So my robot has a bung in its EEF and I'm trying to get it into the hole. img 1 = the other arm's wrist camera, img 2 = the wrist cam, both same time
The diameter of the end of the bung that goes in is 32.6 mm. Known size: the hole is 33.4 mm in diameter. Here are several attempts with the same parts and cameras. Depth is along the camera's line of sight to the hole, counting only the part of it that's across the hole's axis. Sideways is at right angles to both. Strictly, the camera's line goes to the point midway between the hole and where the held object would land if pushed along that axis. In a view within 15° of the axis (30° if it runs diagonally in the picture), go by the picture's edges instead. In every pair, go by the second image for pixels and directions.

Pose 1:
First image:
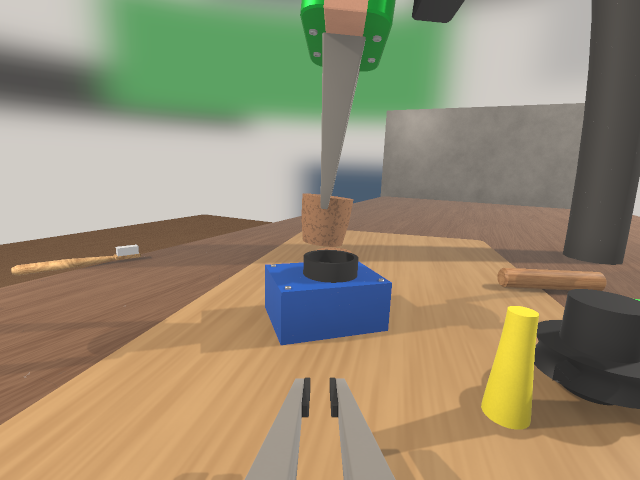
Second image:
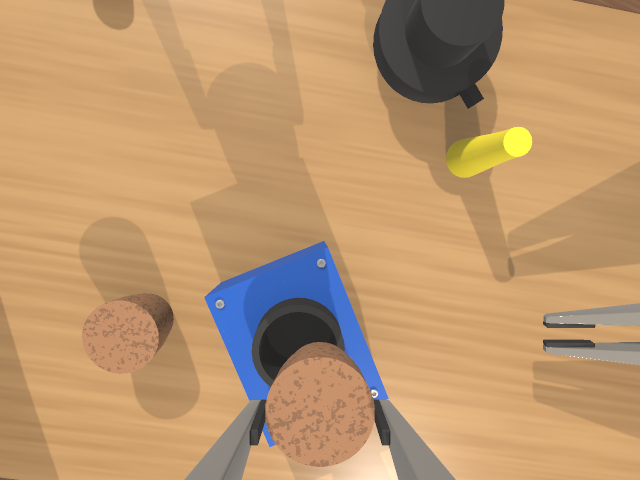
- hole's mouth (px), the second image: [298, 350]
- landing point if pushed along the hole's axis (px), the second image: [318, 364]
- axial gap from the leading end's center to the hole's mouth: 12 mm

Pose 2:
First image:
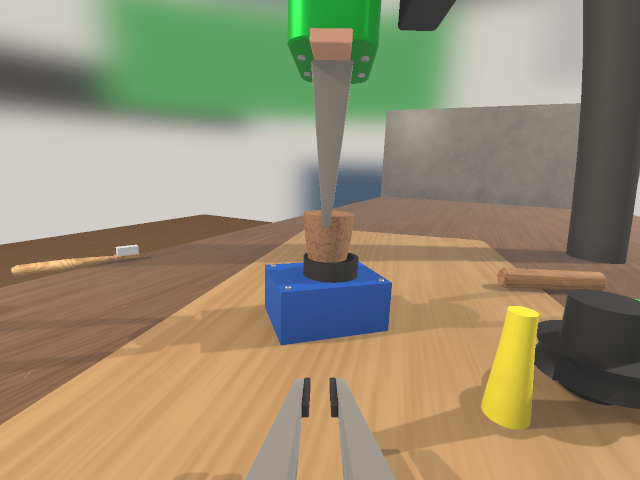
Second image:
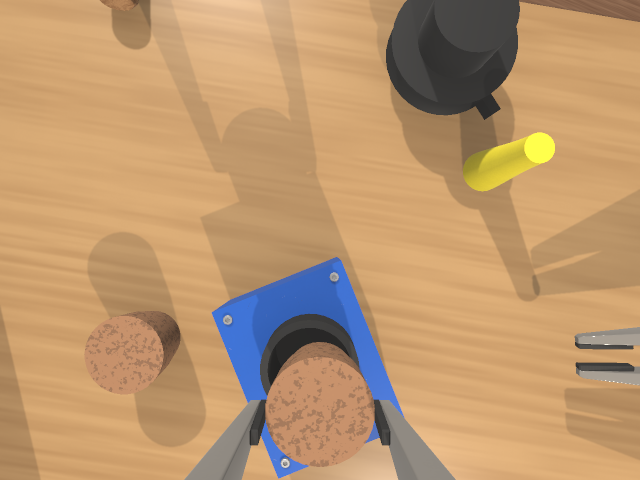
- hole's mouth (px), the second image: [309, 369]
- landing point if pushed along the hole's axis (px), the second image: [319, 376]
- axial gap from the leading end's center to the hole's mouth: 0 mm

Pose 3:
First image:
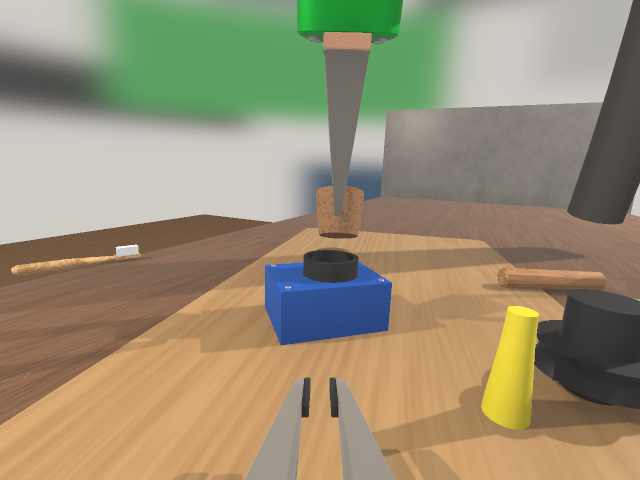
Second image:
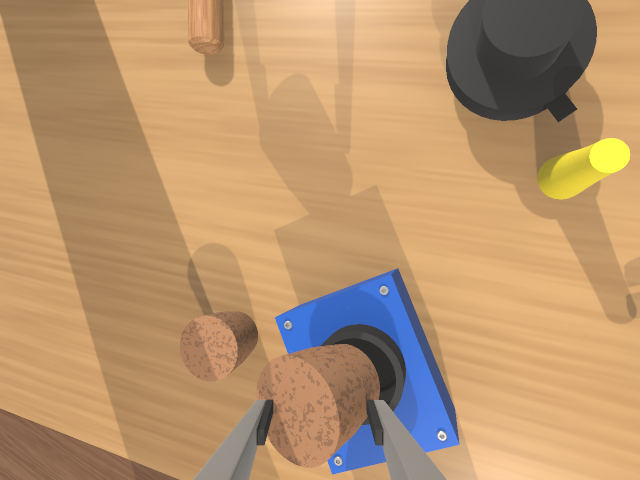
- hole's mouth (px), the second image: [355, 377]
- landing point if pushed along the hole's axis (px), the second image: [355, 366]
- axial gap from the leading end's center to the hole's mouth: 15 mm

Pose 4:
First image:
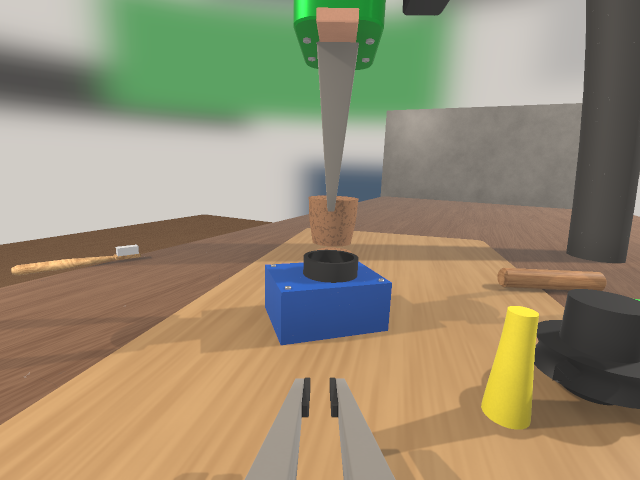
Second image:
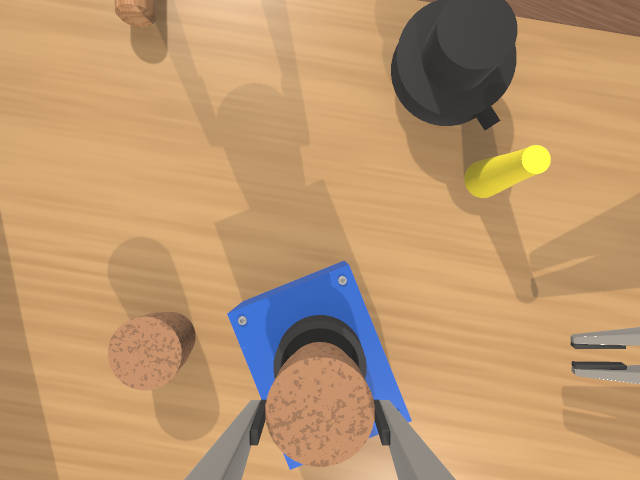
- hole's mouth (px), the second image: [320, 367]
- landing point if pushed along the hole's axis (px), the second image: [320, 367]
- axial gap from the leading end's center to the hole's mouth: 11 mm

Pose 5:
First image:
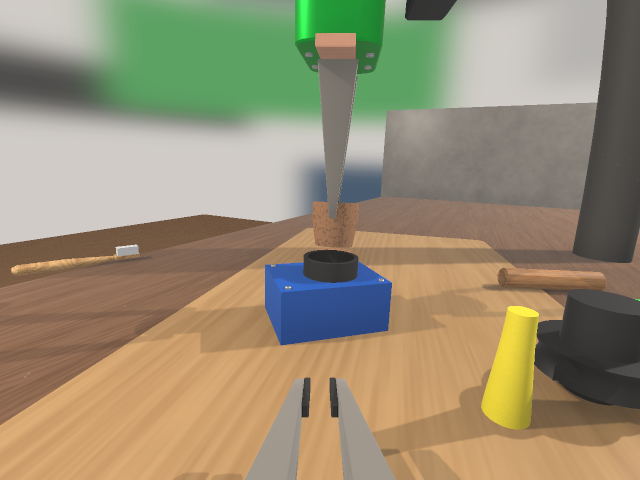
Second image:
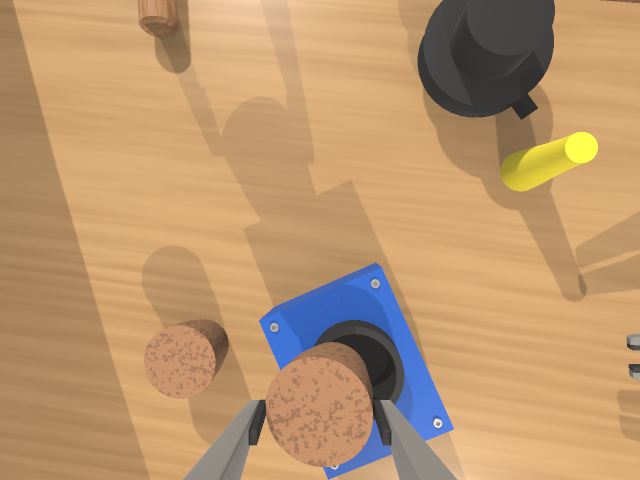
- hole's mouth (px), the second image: [355, 374]
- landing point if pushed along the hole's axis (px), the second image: [334, 371]
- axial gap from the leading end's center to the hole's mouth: 6 mm
